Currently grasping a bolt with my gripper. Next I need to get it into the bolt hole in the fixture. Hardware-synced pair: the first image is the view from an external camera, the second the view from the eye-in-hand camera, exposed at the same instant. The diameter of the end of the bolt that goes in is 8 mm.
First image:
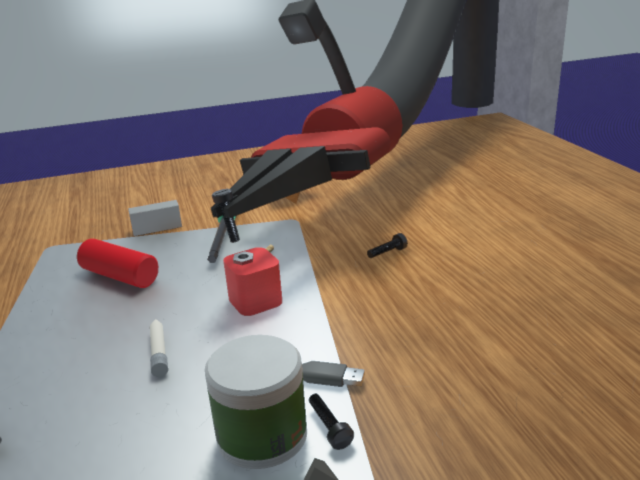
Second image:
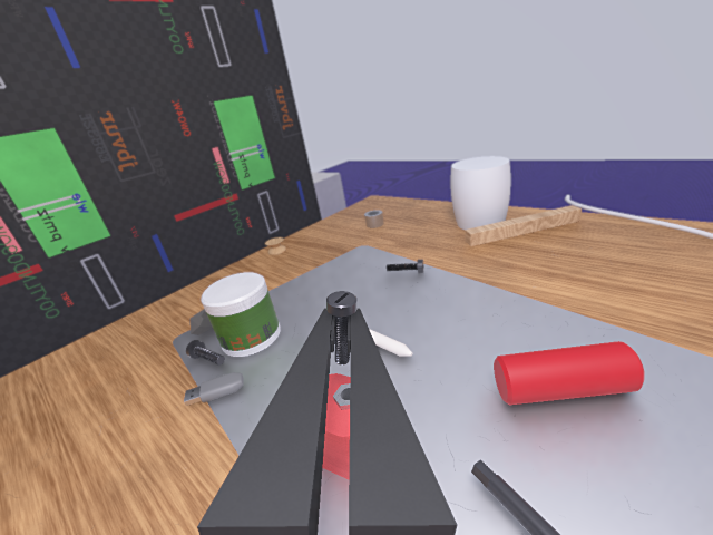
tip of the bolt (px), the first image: (235, 240)
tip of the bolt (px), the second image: (342, 360)

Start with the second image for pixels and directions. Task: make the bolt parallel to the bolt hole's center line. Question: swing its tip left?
no

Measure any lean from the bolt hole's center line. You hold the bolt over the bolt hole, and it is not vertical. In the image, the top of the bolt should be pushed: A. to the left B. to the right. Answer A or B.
A

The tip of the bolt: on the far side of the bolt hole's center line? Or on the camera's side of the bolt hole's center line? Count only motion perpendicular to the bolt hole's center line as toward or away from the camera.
far side

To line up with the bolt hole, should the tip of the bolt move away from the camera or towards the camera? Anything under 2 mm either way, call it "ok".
towards
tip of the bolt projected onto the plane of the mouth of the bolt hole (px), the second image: (347, 383)
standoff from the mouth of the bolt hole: 17 mm
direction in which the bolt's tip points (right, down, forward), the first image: [0.21, 0.91, 0.35]
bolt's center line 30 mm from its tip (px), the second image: (341, 314)
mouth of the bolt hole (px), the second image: (348, 393)
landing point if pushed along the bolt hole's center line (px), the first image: (237, 260)
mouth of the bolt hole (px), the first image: (243, 256)
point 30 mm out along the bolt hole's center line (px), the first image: (238, 221)
